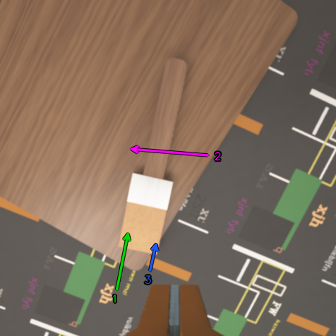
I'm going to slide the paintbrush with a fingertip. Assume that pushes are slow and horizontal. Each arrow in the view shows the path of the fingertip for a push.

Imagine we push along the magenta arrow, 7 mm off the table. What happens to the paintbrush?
It slides, and turns counterclockwise by about 30° (seen from above).
